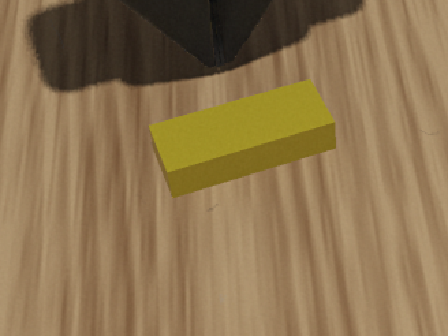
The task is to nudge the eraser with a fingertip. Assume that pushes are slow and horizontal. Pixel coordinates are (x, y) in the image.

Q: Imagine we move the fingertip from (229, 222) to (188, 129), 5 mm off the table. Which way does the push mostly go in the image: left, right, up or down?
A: up

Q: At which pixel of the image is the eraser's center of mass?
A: (243, 137)

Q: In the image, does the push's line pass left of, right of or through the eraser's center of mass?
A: Left of it

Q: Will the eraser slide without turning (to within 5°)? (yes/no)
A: no
